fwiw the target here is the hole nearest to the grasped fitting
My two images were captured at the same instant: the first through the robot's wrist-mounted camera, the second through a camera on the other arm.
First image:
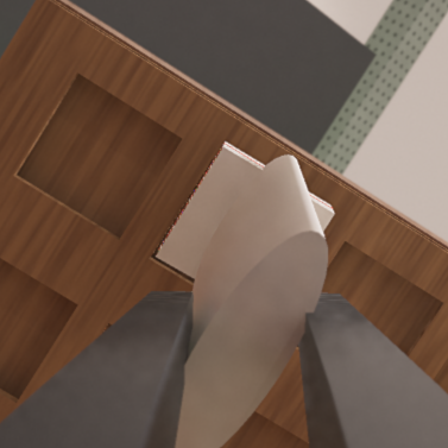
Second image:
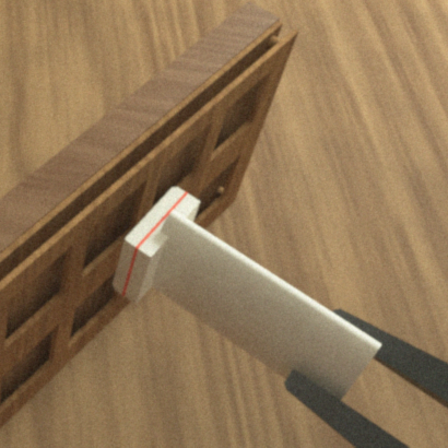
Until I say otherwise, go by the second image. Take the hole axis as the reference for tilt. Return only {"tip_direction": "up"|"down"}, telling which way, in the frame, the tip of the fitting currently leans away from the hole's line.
{"tip_direction": "down"}
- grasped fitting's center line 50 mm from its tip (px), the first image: (243, 302)
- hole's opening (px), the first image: (232, 240)
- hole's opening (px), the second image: (113, 230)
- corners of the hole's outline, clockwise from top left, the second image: (90, 229), (147, 179), (134, 231), (80, 279)
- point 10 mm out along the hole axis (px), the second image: (138, 249)
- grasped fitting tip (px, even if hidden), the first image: (245, 224)
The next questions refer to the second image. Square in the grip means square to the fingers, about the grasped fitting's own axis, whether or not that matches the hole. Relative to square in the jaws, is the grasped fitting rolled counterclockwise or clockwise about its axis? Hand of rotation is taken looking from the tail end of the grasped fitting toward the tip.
clockwise
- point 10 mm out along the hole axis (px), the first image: (229, 250)
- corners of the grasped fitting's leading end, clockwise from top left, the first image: (226, 144), (326, 205), (265, 301), (165, 243)
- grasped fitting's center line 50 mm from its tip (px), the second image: (291, 336)
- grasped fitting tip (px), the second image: (142, 236)
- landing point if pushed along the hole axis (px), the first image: (248, 216)
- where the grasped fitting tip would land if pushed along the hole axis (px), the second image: (116, 217)
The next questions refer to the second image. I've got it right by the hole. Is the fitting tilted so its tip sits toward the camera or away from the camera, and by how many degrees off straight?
Tip toward the camera, 3°
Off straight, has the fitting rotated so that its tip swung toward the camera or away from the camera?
Toward the camera
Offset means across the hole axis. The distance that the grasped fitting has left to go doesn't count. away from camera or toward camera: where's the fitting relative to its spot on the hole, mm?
toward camera, 5.4 mm
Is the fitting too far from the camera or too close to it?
Too close to the camera, by 5.4 mm.
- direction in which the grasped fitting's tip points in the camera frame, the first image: [-0.08, -0.15, 0.98]
